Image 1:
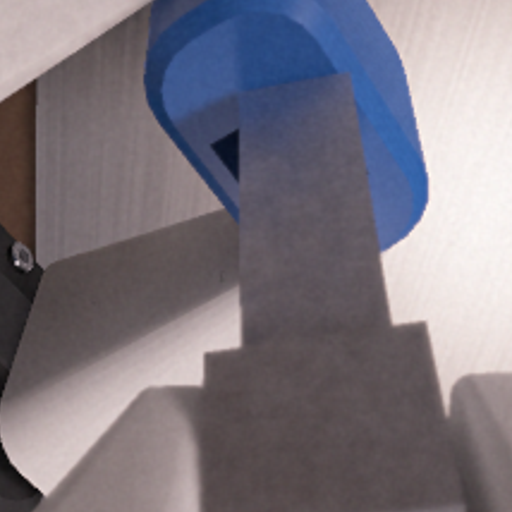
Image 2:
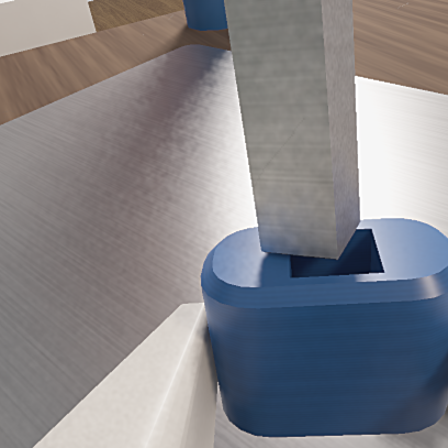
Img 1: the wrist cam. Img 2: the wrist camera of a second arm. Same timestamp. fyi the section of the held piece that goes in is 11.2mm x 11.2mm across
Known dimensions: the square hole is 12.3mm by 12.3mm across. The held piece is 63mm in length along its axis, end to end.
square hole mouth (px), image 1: (289, 159)
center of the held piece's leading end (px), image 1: (301, 129)
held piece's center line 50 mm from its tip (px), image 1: (333, 472)
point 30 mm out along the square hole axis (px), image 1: (302, 347)
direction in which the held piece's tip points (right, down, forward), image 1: [0.05, -0.65, 0.76]
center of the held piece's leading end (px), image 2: (312, 237)
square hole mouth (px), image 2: (333, 251)
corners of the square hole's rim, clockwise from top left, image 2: (288, 233), (371, 228), (385, 272), (289, 278)
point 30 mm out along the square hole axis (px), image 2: (328, 16)
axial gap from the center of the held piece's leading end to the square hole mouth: 0.7 mm
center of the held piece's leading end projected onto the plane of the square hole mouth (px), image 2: (312, 242)
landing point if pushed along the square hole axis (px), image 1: (301, 126)
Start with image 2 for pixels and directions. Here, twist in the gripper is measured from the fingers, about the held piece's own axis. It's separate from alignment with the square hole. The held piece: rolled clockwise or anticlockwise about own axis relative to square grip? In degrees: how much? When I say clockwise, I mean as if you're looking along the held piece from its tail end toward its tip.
anticlockwise, 7°
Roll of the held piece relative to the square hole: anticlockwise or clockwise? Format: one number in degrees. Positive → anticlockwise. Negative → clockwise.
-22
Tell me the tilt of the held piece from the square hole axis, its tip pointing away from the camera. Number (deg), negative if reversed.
-1
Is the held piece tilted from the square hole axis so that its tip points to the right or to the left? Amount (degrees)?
right, 3°
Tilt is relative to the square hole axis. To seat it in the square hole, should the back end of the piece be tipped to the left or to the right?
right
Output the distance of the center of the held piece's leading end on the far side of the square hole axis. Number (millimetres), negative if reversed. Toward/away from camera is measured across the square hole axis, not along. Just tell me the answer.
2.9
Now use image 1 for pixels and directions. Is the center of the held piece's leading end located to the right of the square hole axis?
yes
